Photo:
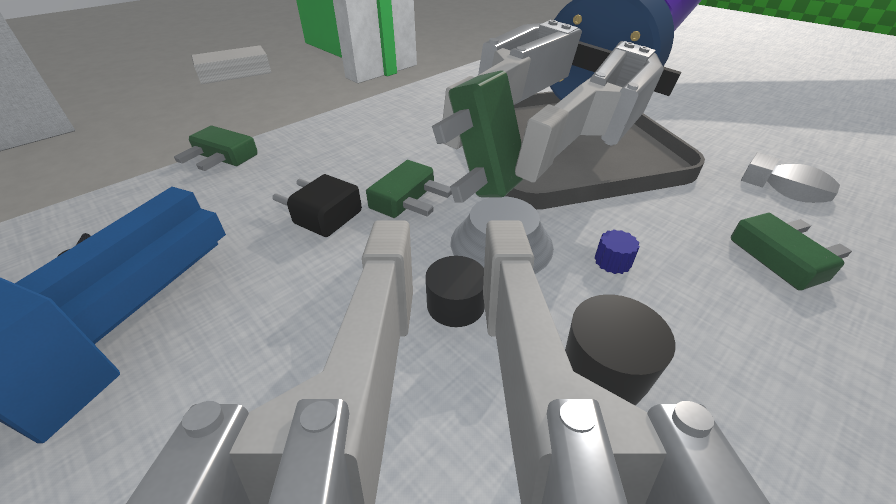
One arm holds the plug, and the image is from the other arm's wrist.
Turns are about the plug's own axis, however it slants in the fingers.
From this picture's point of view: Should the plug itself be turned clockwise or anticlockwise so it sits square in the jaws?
Clockwise
